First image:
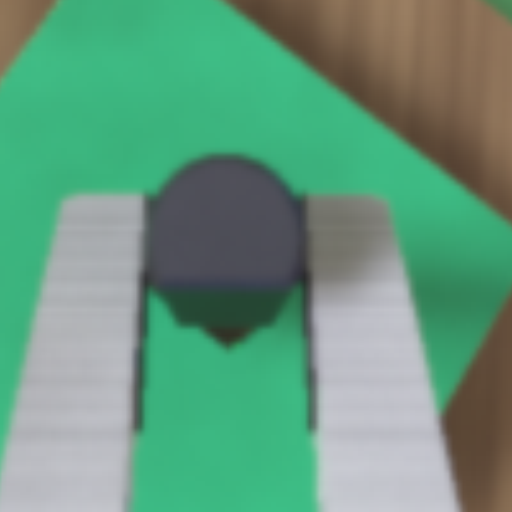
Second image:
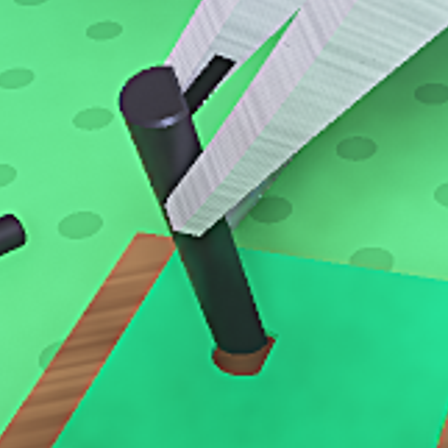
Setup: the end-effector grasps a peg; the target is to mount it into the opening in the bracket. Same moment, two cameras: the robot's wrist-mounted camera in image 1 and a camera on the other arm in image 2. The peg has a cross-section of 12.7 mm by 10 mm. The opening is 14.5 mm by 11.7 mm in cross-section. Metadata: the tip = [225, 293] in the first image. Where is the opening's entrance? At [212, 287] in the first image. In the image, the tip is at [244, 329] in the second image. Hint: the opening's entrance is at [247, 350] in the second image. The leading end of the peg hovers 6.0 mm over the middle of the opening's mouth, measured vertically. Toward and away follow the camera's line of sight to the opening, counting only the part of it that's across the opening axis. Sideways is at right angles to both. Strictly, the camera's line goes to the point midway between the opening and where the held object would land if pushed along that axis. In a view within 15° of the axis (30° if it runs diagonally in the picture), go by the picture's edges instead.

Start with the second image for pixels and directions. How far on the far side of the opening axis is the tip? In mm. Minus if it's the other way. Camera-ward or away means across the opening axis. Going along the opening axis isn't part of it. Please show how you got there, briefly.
The second image: tip at [244, 329], opening at [247, 350]
The first image: tip at [225, 293], opening at [212, 287]
Let g be the gap along the axis, d the offset away from the second image's camera, and s the offset to the right in the second image
s ≈ 0.0 mm
In the second image it looks 4.3 mm out along the axis: 0.73 g + 0.69 d = 4.3
In the first image it looks 1.5 mm out along the axis: 0.26 g + 0.94 d + 0.22 s = 1.5
Solving: g = 5.9 mm, d = 0.0 mm
Answer: 0.0
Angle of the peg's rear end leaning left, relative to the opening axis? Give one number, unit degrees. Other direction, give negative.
6
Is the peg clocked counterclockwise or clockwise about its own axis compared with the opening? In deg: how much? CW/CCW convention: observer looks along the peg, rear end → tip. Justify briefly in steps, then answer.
Across its tip, its midline runs from [224, 336] to [264, 322]
Matched to the opening, that would run from [224, 325] to [264, 333]
So it's rolled about 35° counterclockwise
Answer: 35° counterclockwise
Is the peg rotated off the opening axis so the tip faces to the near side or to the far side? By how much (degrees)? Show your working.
If it were straight, the peg would be seen about 47° from end-on
It's seen about 32° from end-on
Its rear end leans 47 - 32 = 15° to the near side, so its tip points to the far side
Answer: 15° to the far side
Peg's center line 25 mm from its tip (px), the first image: [225, 278]
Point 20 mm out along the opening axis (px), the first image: [258, 307]
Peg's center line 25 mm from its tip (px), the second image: [219, 261]
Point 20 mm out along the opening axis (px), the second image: [237, 276]
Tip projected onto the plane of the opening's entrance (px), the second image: [247, 350]
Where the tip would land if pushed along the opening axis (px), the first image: [212, 287]
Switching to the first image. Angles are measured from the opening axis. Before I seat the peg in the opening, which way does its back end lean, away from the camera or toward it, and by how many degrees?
Toward the camera, by 17 degrees.
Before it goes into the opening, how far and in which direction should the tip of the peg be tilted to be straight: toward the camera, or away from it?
17° toward the camera
